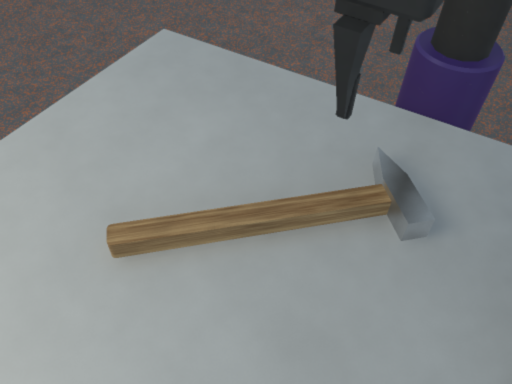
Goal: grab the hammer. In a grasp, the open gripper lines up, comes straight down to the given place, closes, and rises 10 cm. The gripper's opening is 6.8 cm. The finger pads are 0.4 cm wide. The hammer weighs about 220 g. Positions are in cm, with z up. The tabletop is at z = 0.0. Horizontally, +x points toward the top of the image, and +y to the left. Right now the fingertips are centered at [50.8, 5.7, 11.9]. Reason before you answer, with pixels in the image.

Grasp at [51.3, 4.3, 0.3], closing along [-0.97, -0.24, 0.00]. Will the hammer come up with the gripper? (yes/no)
Open fingertips: [339, 177] and [374, 245]
Their height above the table: 0.3 cm
Way in: clear.
The fingers overlap it by 1.2 cm from their tips.
Width at the pads: 1.7 cm
Once gripped, the pads press on it head-on.
Weight: about 220 g
Center of mass: [378, 200], 1.6 cm horizontally from the middle of where it's gripped
The pads can hold that.
Answer: yes
